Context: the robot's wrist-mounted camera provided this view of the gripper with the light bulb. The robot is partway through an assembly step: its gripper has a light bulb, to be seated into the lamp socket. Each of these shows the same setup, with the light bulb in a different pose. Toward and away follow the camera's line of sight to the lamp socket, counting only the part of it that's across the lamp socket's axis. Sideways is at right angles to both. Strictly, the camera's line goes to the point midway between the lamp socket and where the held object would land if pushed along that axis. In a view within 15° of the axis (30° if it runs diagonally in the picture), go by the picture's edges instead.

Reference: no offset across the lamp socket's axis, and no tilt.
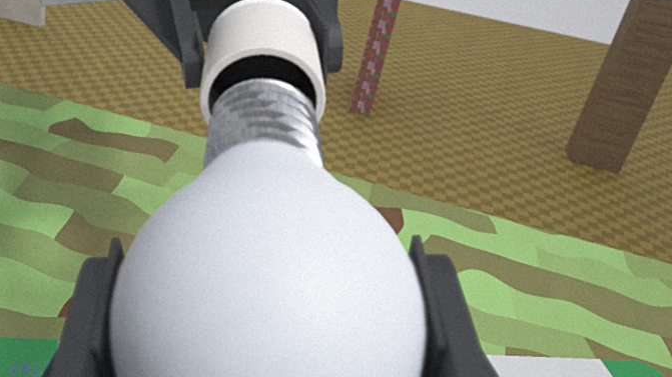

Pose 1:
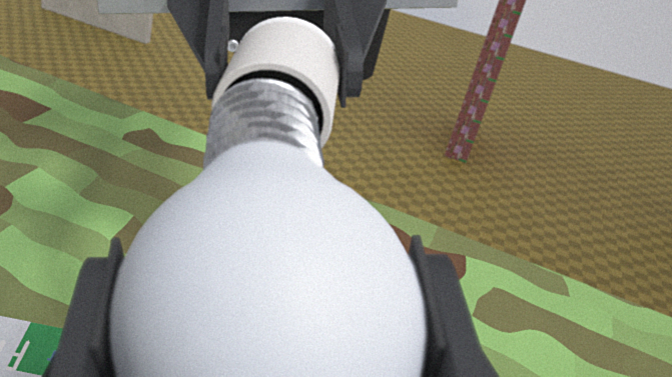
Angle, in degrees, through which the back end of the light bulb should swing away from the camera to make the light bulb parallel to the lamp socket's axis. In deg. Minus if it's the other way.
0

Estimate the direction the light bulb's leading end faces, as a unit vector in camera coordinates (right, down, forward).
[0.02, -0.51, 0.86]

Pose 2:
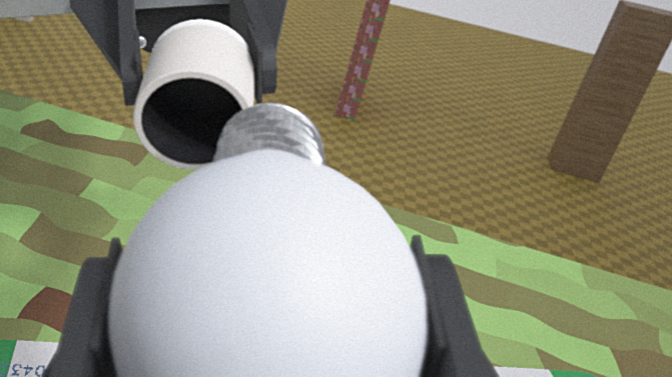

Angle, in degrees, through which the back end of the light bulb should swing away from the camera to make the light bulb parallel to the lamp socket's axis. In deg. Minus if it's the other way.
9

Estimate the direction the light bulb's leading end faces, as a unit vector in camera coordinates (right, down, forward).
[0.06, -0.36, 0.93]

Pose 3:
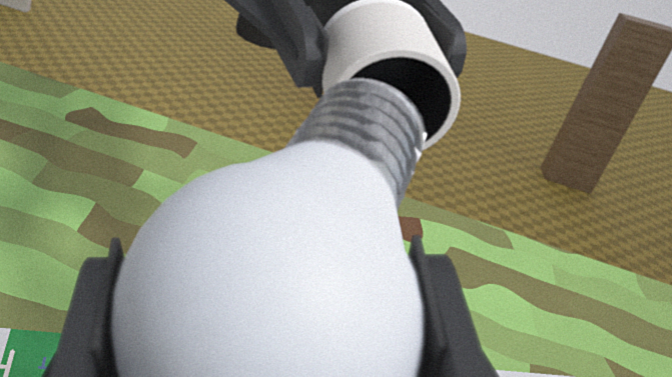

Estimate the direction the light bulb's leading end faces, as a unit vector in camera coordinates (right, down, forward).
[0.45, -0.51, 0.74]

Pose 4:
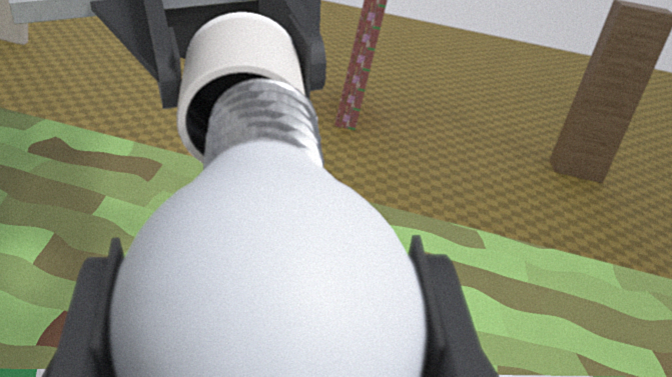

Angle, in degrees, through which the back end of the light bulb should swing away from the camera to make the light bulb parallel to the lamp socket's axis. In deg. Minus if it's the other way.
-1

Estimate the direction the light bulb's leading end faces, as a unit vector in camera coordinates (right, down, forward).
[0.02, -0.51, 0.86]

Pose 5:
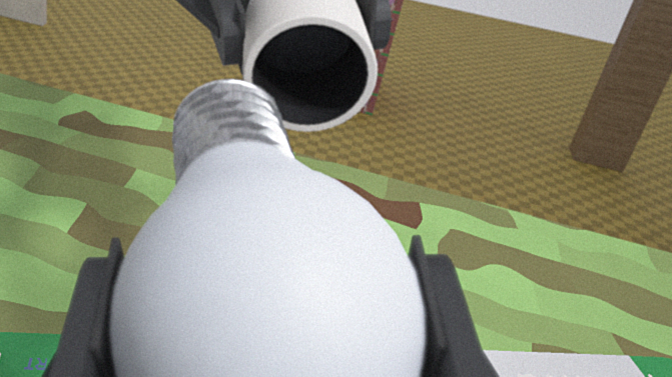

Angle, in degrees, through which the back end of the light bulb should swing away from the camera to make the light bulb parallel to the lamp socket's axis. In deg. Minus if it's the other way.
-1

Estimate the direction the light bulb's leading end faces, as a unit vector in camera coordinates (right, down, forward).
[-0.13, -0.51, 0.85]

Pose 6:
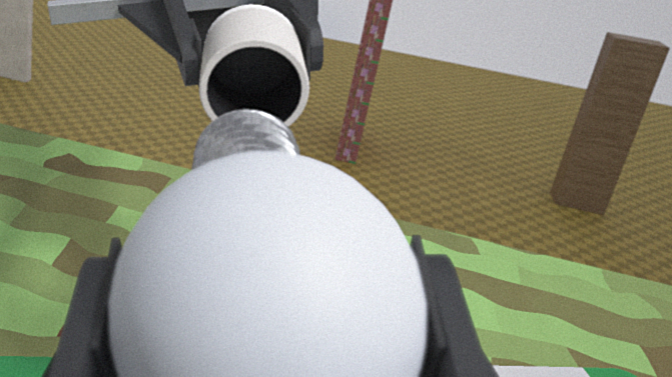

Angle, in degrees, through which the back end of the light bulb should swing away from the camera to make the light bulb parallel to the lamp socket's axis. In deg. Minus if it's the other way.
7

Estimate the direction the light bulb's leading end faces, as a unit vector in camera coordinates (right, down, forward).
[-0.05, -0.32, 0.94]

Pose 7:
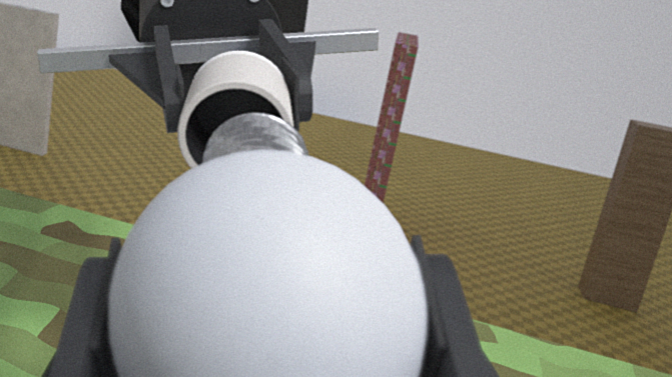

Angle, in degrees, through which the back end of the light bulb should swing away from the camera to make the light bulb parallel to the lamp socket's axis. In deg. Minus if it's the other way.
1

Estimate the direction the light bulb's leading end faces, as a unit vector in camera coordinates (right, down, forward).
[-0.01, -0.30, 0.95]
